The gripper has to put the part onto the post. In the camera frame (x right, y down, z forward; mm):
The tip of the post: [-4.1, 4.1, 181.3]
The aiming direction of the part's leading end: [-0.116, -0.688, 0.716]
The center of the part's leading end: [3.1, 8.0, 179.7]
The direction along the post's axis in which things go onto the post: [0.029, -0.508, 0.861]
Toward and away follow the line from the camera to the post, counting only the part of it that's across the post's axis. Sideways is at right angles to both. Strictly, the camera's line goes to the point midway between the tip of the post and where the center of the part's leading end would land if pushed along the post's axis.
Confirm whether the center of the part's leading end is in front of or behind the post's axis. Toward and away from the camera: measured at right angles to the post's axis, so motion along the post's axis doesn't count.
Behind
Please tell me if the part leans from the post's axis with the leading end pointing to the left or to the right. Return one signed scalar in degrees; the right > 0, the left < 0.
-9
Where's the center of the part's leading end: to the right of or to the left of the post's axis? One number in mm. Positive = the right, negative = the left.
7
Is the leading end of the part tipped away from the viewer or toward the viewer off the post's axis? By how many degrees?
13° toward
